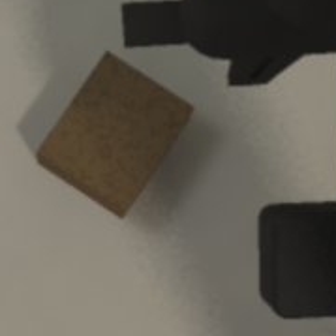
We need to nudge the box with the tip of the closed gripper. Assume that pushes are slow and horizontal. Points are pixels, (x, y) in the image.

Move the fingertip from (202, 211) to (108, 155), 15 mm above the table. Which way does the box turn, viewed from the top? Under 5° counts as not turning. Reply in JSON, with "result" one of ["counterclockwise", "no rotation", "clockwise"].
{"result": "clockwise"}
